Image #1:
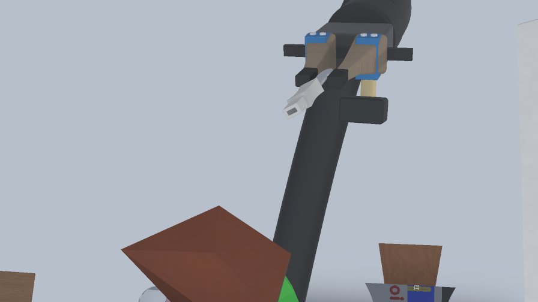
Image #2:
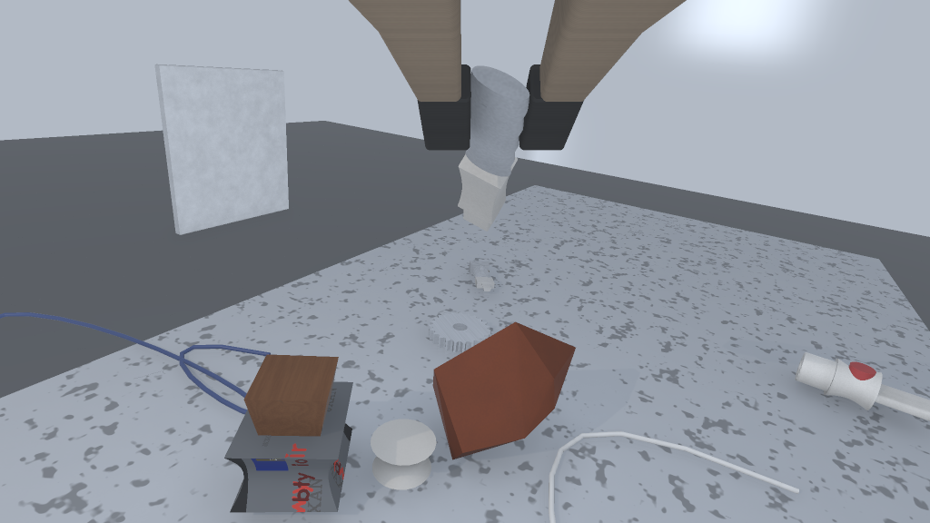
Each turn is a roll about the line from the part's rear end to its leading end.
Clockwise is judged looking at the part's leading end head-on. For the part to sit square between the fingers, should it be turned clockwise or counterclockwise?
Clockwise
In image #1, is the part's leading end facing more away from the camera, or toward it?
Toward
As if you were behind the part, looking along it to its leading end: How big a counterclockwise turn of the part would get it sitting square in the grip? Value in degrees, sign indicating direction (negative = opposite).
+29.3
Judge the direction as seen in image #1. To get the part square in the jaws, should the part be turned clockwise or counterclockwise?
Clockwise
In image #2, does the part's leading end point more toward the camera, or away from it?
Away
